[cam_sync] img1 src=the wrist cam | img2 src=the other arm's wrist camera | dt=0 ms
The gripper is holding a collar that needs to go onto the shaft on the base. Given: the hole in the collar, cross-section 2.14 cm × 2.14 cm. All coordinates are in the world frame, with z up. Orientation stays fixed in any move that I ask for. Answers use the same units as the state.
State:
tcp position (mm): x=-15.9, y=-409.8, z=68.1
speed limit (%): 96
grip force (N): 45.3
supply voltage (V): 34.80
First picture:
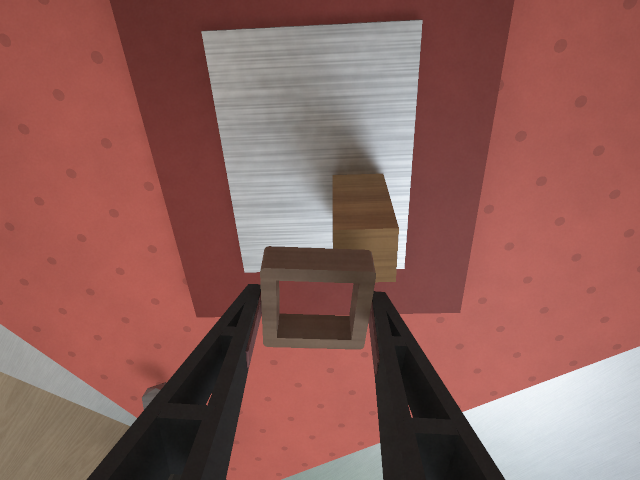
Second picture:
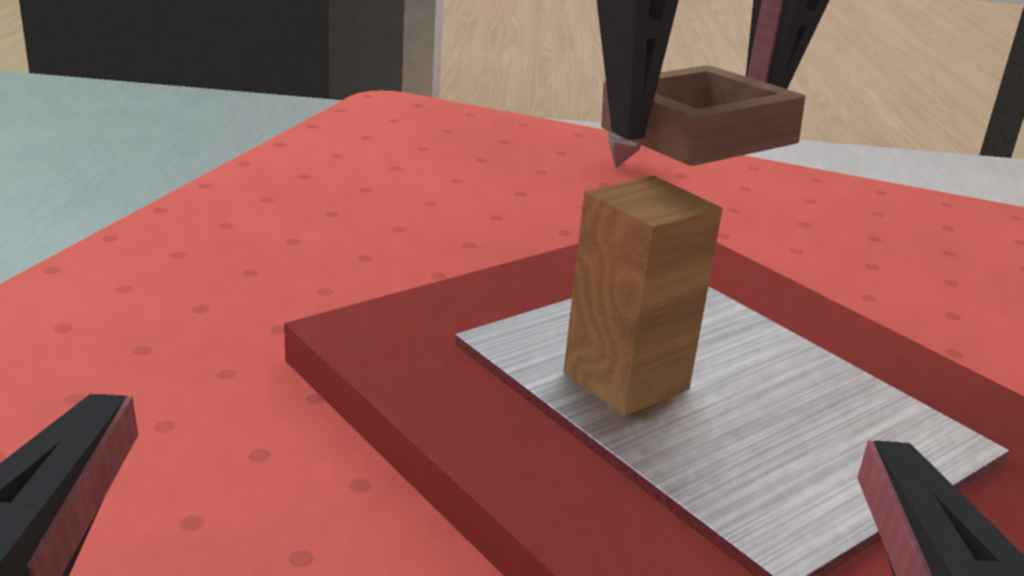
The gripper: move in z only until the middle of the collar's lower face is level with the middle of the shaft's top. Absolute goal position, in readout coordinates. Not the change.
x=-15.9, y=-409.8, z=58.1

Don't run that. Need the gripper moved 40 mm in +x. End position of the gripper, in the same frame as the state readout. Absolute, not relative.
x=24.1, y=-409.8, z=68.1
